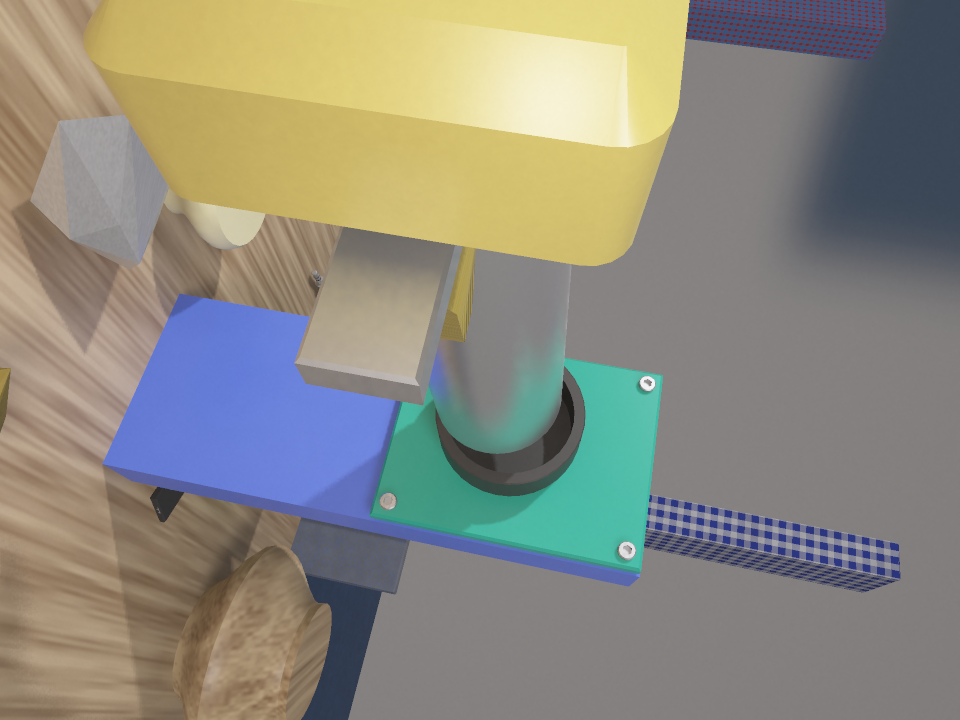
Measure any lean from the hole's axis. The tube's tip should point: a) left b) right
a
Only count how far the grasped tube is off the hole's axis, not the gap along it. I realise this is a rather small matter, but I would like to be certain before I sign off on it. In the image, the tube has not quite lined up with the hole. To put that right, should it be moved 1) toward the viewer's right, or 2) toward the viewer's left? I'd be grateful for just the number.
1
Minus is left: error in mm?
-3.9 mm
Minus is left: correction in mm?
3.9 mm
